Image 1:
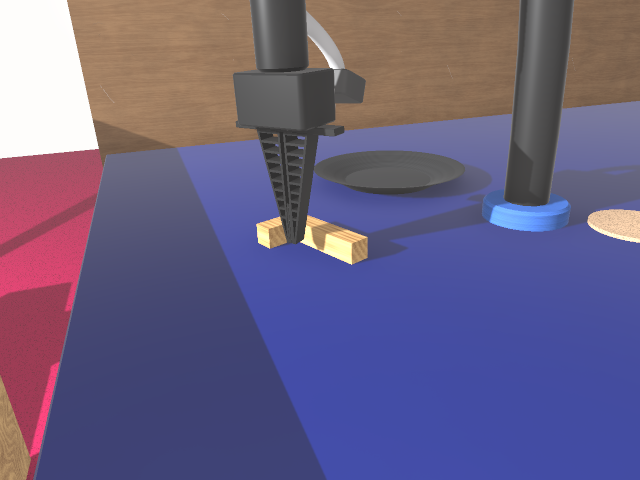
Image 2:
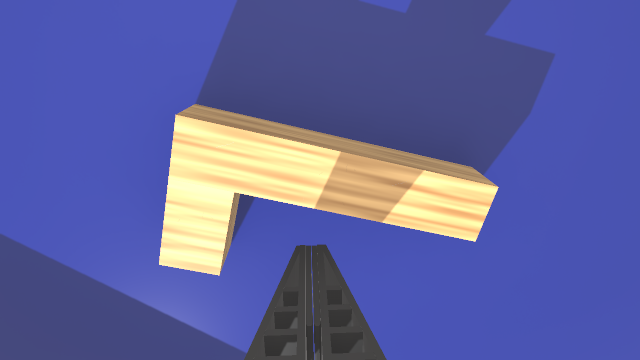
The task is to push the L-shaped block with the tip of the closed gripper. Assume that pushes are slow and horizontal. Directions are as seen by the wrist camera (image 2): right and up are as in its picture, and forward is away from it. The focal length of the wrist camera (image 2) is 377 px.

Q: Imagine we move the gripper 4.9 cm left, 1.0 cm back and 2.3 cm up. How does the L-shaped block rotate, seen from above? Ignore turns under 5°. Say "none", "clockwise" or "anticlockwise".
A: clockwise

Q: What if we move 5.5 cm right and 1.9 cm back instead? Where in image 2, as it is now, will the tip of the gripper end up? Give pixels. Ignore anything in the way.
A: (485, 274)

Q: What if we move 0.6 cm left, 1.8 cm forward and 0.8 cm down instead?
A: (297, 270)

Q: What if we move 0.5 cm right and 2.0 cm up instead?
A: (324, 205)
